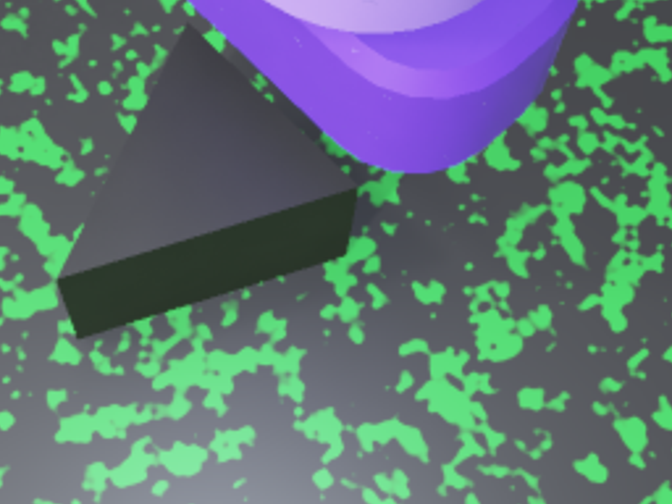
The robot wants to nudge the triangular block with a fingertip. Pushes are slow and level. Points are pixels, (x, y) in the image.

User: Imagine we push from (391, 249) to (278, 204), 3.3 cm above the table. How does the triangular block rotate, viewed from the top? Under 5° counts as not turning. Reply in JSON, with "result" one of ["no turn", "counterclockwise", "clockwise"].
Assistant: {"result": "counterclockwise"}
